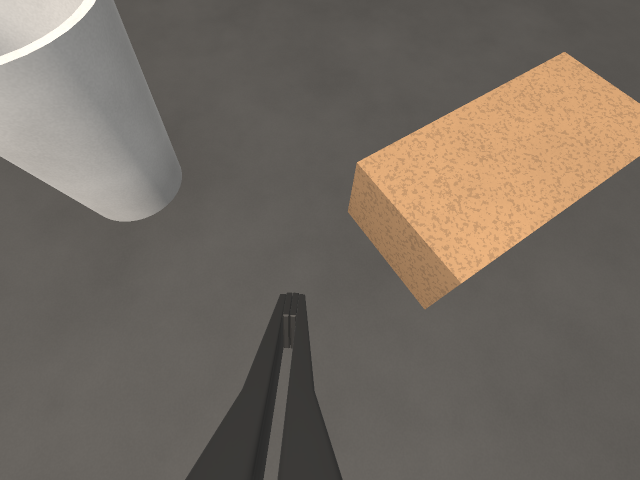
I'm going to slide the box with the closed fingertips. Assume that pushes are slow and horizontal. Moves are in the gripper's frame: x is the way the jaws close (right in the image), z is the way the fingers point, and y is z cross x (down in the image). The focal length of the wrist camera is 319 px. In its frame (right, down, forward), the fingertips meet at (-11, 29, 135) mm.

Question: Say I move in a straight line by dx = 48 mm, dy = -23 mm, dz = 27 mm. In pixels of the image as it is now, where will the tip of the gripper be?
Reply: (398, 234)

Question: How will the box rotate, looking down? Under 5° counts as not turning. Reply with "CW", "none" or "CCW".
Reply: none

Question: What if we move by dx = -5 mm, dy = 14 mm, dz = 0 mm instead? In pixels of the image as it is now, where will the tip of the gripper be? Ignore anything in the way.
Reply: (282, 334)

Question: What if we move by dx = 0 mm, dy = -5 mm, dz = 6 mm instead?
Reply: (294, 291)
